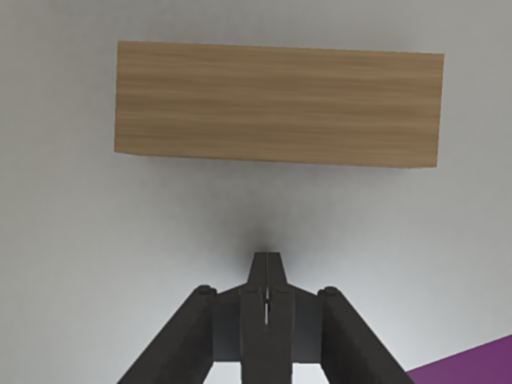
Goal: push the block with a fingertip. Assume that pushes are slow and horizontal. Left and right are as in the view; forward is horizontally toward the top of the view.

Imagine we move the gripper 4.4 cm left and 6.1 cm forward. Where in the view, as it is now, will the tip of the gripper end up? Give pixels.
[159, 127]

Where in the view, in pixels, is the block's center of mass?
[275, 110]

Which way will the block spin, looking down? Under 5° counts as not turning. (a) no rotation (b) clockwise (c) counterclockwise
b

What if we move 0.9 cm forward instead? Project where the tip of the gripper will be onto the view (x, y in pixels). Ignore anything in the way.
[267, 255]

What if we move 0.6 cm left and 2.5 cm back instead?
[253, 336]
